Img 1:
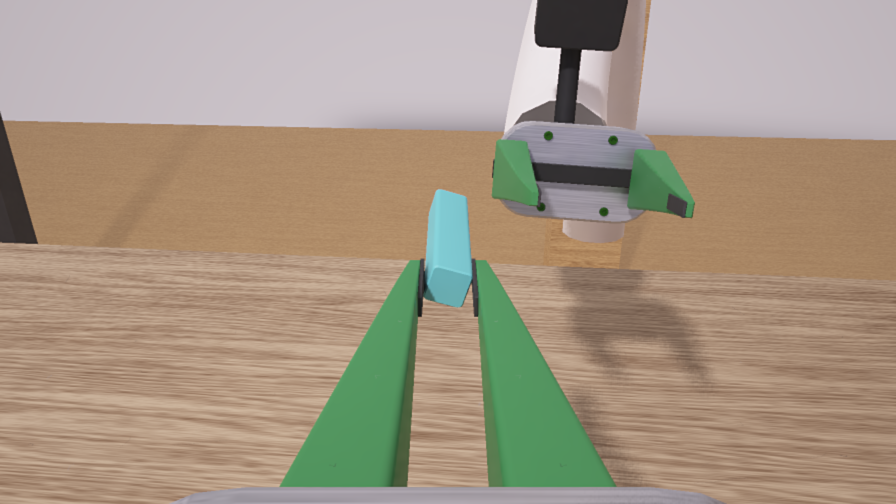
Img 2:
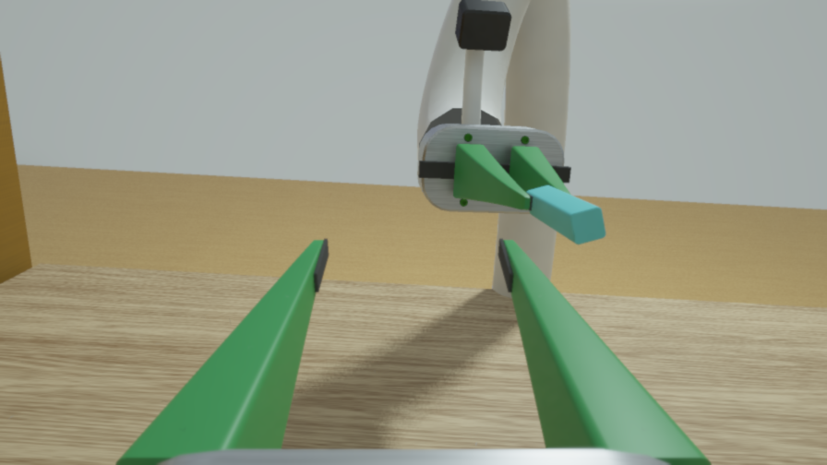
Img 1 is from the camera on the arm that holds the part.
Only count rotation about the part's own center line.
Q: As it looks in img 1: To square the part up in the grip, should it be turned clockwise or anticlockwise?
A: anticlockwise
